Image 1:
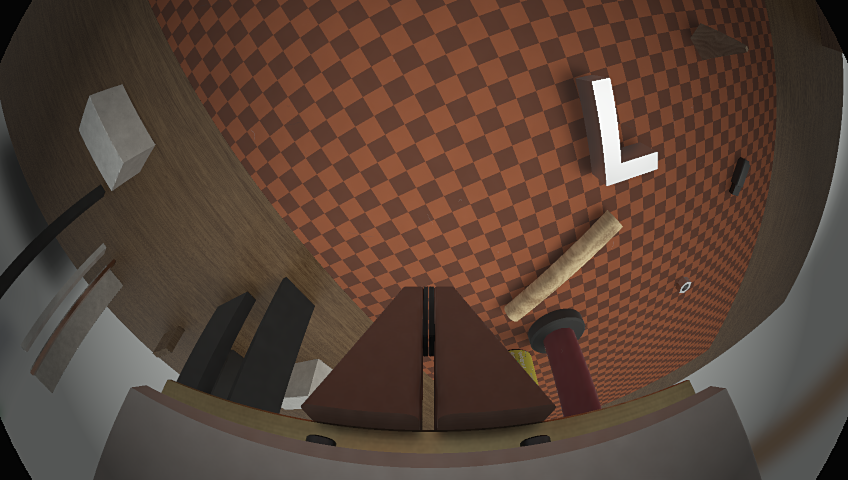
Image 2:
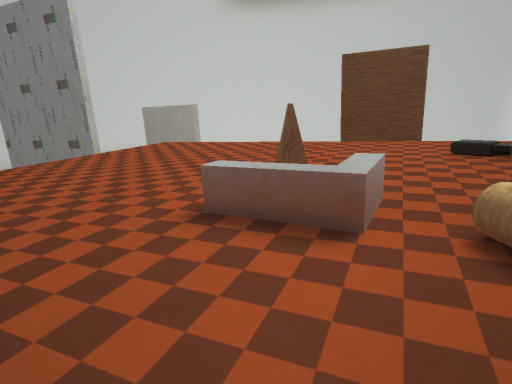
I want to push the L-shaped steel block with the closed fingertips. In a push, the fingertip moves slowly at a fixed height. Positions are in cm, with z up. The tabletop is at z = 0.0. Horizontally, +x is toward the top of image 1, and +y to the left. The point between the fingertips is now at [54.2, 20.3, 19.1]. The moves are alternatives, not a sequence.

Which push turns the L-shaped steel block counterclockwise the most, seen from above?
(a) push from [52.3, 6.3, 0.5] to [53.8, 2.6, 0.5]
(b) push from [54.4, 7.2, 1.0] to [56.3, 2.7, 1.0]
(a)

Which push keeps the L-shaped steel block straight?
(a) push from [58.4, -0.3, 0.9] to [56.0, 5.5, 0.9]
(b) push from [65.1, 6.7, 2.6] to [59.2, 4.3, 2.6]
(b)
